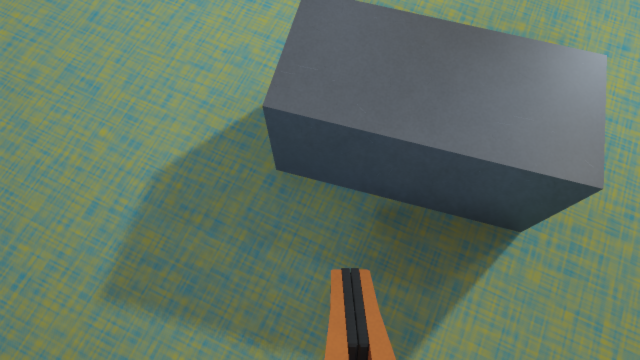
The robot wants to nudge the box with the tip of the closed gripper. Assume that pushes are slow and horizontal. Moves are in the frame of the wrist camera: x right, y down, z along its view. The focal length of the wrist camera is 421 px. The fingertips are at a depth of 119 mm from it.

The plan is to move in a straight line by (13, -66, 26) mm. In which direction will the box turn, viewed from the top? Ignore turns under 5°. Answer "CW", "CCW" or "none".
CW
